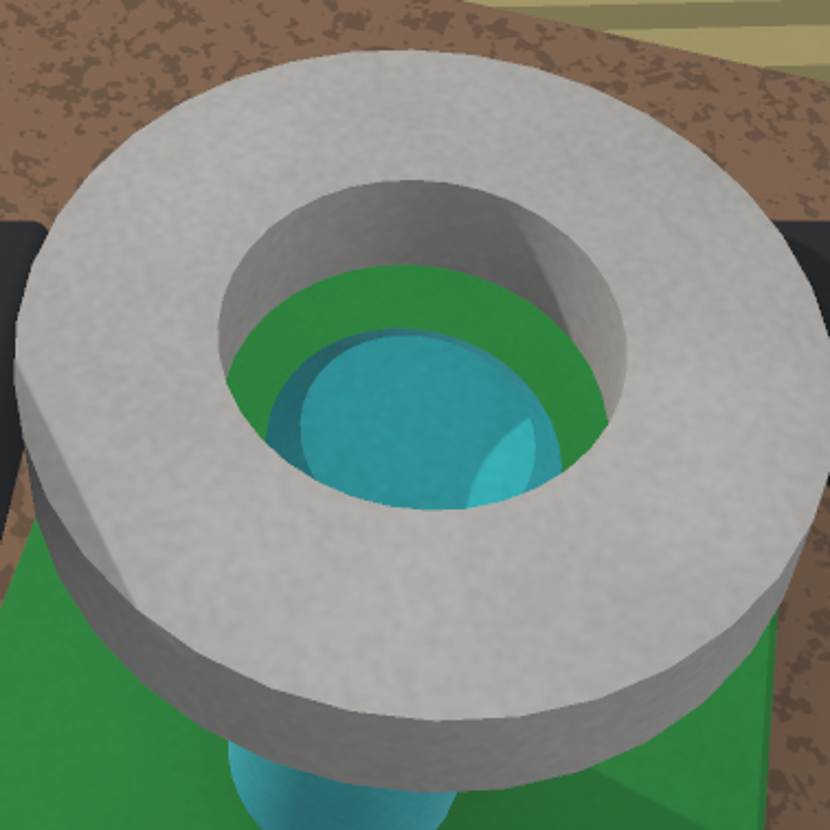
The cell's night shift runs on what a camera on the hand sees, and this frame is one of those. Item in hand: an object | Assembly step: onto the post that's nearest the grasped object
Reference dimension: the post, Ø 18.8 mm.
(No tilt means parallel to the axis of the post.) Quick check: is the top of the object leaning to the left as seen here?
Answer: Yes.
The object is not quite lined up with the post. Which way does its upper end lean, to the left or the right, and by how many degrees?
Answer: To the left, 4°
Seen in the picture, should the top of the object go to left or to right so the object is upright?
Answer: right
